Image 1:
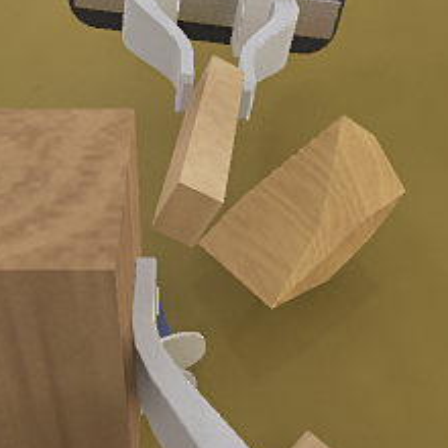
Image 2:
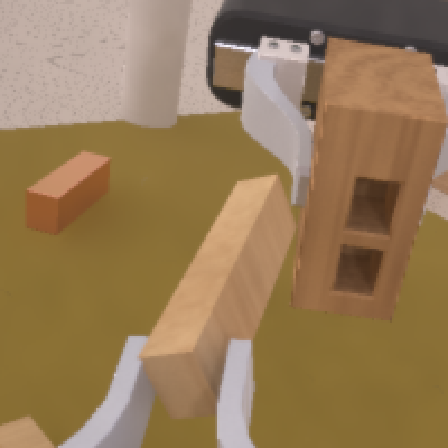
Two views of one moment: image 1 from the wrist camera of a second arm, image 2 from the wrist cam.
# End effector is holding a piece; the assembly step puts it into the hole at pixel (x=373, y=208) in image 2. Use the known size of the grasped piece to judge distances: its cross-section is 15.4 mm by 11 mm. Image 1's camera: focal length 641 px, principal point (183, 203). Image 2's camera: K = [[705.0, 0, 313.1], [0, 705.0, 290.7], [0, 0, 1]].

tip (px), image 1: (186, 215)
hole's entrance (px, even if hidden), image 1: (64, 212)
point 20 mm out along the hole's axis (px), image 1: (76, 163)
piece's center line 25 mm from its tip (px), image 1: (200, 156)
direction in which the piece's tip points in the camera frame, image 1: [-0.15, 0.60, -0.79]
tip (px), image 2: (267, 204)
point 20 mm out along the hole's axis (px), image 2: (375, 252)
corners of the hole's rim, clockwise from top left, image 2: (357, 178), (401, 185), (388, 237), (345, 230)
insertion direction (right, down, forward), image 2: [0.03, -0.61, 0.79]
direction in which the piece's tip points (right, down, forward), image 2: [0.18, -0.59, 0.79]
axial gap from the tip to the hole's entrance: 2 mm
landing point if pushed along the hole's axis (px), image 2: (268, 200)
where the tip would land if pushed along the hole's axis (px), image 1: (186, 221)
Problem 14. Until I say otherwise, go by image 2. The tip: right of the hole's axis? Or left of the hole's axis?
left
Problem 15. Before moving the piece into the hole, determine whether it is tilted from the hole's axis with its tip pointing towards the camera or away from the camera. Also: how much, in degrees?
1 degree away
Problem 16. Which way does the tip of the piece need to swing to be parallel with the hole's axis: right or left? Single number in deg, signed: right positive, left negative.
-8
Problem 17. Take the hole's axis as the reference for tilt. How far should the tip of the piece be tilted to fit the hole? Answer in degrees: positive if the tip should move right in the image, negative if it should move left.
-8°
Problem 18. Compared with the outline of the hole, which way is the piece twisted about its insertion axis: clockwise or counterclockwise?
It's twisted counterclockwise.
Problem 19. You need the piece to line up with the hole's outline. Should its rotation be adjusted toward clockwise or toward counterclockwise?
It should be adjusted toward clockwise.
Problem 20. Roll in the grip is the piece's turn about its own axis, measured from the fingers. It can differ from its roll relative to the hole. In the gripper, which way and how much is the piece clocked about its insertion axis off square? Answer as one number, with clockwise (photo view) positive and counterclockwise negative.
-18°
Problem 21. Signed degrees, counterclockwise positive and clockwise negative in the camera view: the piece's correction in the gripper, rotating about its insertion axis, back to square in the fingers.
-18°
